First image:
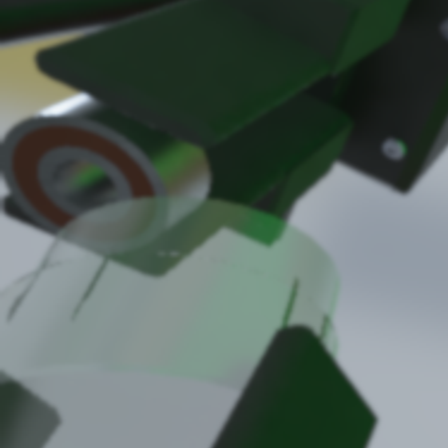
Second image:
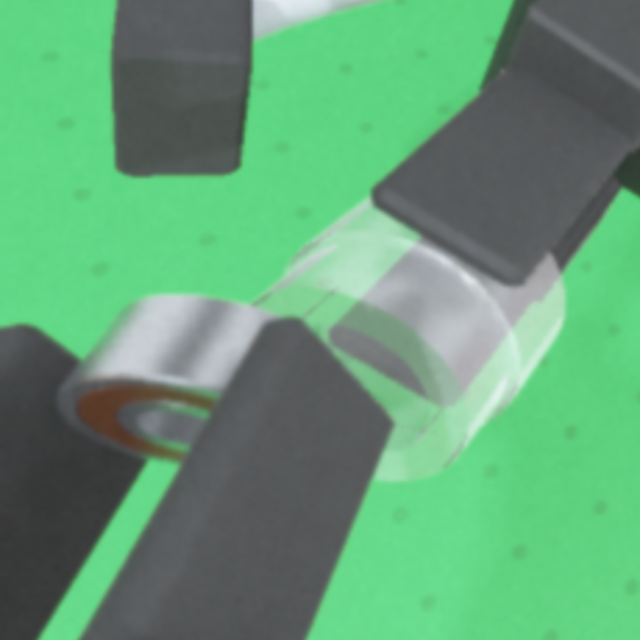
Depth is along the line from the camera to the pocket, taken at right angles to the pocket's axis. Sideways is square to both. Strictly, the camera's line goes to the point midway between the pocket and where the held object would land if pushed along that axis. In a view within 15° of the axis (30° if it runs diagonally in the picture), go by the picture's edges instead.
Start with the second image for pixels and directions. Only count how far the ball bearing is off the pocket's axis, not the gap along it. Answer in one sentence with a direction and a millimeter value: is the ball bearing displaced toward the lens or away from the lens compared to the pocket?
It is displaced 11.3 mm toward the lens.
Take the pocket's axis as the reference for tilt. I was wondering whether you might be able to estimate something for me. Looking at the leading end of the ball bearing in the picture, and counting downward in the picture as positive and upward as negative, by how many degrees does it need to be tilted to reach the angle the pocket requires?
+20°
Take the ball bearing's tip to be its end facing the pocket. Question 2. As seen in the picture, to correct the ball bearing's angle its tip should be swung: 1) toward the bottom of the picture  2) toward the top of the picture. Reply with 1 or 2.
1
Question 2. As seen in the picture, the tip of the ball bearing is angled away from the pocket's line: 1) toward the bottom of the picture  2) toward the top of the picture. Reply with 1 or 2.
2
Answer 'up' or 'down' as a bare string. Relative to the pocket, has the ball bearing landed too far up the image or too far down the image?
up
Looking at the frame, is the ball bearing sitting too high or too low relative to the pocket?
Too high
